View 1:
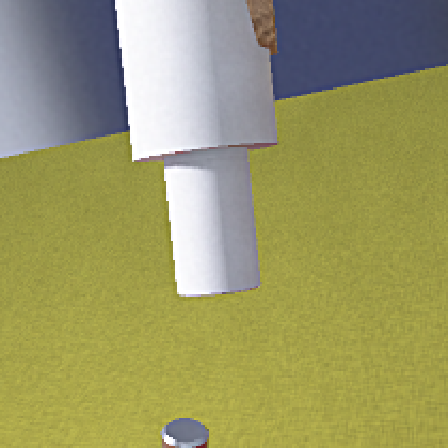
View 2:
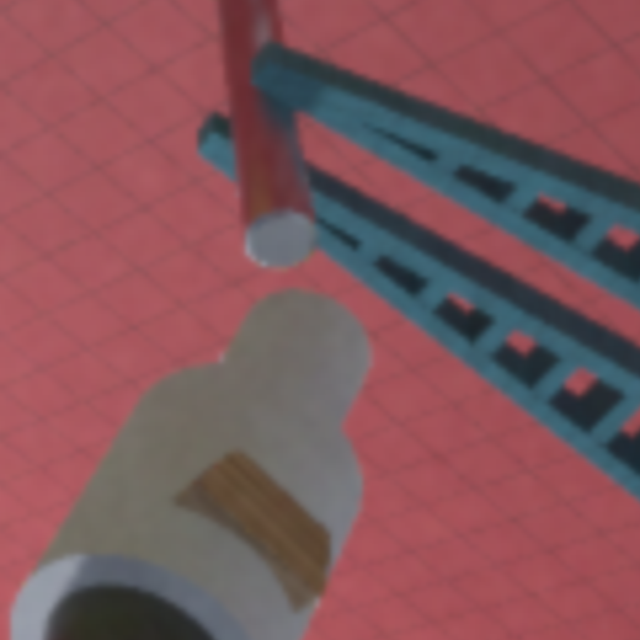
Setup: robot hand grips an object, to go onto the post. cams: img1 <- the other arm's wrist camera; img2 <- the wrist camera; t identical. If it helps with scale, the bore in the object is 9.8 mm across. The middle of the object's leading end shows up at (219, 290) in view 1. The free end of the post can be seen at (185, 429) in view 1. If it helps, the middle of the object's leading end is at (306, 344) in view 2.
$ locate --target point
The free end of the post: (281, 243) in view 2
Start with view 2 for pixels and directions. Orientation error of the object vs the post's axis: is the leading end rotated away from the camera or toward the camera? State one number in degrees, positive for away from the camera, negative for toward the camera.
9
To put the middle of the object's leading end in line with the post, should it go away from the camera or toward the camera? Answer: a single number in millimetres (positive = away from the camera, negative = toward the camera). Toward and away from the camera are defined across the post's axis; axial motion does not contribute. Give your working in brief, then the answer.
View 2: leading end at (306, 344), post at (281, 243)
View 1: leading end at (219, 290), post at (185, 429)
Let g be the gap along the axis, d the offset away from view 2's camera, and s the offset to the right in view 2
s ≈ 1.2 mm
In view 2 it looks 11.5 mm out along the axis: 0.6 g + 0.8 d = 11.5
In view 1 it looks 24.5 mm out along the axis: 0.81 g - 0.39 d - 0.44 s = 24.5
Solving: g = 27.8 mm, d = -6.5 mm
Answer: 6.5
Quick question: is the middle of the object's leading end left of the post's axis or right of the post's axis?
Right
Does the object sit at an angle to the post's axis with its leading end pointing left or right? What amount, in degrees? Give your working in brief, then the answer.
Leading end at (306, 344)
30 mm back along its center line: (224, 499)
If it were straight, that would be at (334, 533)
The difference has a component of 104.4 px left
At about 10.08 px/mm, that's 104.4 / 10.08 = 10.4 mm
Its back end leans asin(10.4 / 30) = 20° that way, so its leading end points right
Answer: Right, 20 degrees
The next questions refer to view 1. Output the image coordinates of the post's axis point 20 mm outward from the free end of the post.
(186, 337)
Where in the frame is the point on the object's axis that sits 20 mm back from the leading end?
(207, 176)
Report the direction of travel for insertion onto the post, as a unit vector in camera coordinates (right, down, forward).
[0.01, 0.89, 0.45]
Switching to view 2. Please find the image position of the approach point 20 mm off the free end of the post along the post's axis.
(295, 345)
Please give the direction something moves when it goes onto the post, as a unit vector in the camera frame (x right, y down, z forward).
[0.07, -0.60, 0.80]
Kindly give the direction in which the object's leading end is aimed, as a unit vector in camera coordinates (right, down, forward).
[0.43, -0.49, 0.76]
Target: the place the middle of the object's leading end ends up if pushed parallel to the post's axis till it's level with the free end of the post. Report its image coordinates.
(284, 200)
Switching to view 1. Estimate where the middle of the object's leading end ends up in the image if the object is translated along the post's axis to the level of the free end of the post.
(215, 420)
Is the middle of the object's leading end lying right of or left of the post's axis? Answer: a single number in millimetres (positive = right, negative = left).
5.6
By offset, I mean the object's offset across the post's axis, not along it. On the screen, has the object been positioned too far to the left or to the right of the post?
It has been positioned too far to the right.
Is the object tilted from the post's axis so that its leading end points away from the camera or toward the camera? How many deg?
Toward, 21 degrees
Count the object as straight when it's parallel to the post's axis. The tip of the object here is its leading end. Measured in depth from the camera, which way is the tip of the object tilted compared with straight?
Toward the camera
